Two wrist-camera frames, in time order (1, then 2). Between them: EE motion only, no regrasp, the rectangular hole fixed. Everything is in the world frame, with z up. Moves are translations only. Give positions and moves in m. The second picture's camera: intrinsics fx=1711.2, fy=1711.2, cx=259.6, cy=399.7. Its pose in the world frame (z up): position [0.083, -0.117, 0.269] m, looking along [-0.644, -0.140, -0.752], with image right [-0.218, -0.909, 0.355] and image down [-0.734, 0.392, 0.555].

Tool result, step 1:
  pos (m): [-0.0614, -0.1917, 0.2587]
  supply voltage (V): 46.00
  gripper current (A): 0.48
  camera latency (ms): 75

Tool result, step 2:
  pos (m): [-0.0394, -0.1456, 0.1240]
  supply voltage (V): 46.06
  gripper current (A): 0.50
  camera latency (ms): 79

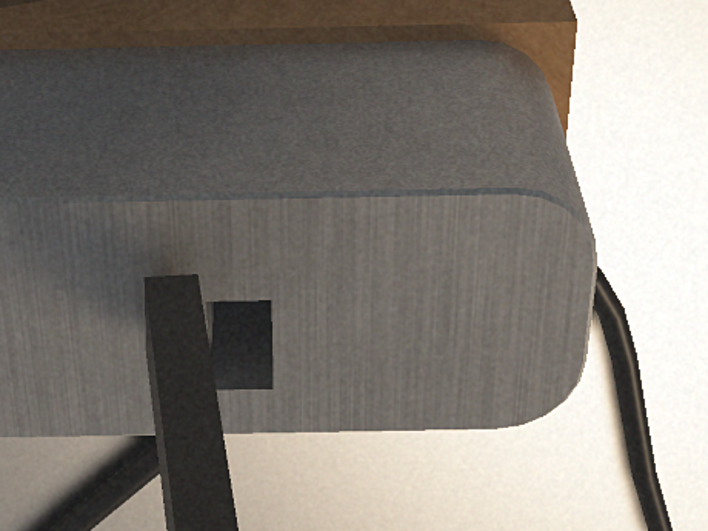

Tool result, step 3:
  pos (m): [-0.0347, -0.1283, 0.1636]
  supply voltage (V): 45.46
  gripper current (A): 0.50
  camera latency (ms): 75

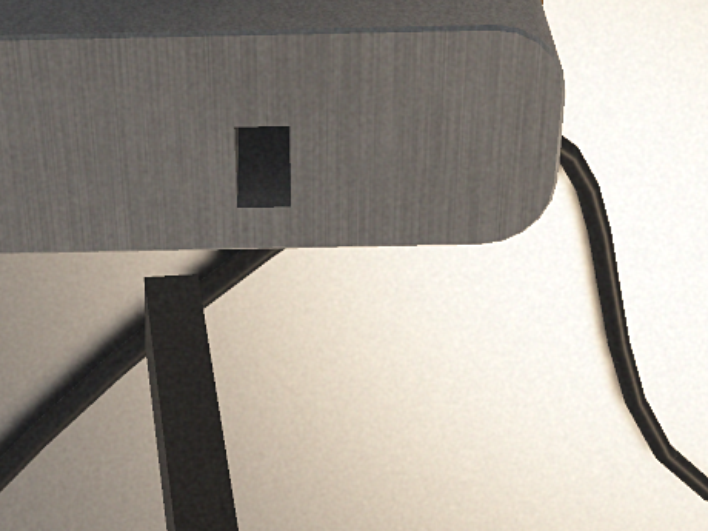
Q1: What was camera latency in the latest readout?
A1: 75 ms
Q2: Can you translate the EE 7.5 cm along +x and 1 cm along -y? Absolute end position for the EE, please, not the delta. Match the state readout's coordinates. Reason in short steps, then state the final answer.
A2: Now at [-0.0347, -0.1283, 0.1636]
Move by [0.0750, -0.0100, 0.0000]
x: -0.0347 + 0.0750 = 0.0403
y: -0.1283 - 0.0100 = -0.1383
z: 0.1636 + 0.0000 = 0.1636
Final answer: [0.0403, -0.1383, 0.1636]
